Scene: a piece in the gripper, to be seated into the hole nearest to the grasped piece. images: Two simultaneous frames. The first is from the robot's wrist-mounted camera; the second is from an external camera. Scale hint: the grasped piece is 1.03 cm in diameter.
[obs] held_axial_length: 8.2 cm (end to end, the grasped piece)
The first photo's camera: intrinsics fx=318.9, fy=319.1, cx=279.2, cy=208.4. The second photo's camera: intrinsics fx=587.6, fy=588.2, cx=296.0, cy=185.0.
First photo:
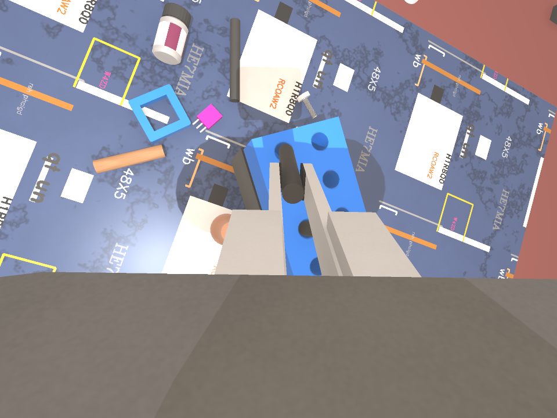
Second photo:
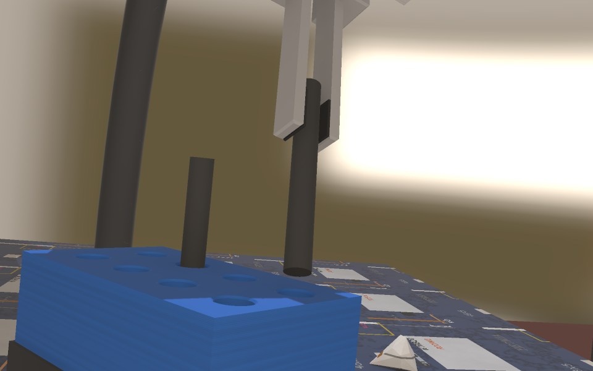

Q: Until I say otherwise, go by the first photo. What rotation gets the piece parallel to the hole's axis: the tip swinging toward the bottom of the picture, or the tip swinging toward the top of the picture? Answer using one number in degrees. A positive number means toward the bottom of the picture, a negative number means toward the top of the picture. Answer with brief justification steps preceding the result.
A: Tip at (286,151)
50 mm back along its center line: (289,172)
If it were straight, that would be at (311,134)
The difference has a component of 37.2 px toward the bottom of the picture
At about 1.8 px/mm, that's 37.2 / 1.8 = 20.7 mm
Its back end leans asin(20.7 / 50) = 24° that way, so its tip points toward the top of the picture
So: 24
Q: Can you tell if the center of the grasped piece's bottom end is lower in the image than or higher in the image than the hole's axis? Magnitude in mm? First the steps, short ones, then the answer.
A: Tip at (286,151), hole at (284,151)
Gap along the axis ≈ 7.1 mm
Pushed straight in, it lands at (283,153)
Its miss has a component of 1.8 px toward the bottom of the picture
Scale that way ≈ 1.38 px/mm
Offset = 1.8 / 1.38 = 1.3 mm
So: 1.3 mm lower
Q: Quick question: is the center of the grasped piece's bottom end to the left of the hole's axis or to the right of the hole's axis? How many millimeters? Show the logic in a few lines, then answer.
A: Tip at (286,151), hole at (284,151)
Gap along the axis ≈ 7.1 mm
Pushed straight in, it lands at (283,153)
Its miss has a component of 0.8 px left
Scale that way ≈ 1.33 px/mm
Offset = 0.8 / 1.33 = 0.6 mm
So: 0.6 mm left
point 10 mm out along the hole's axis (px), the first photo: (288,148)
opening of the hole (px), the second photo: (295,292)
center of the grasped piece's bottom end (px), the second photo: (297,272)
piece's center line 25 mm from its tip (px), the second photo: (301,209)
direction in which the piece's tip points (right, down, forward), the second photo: [-0.06, 0.89, -0.46]
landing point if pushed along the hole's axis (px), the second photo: (295,292)
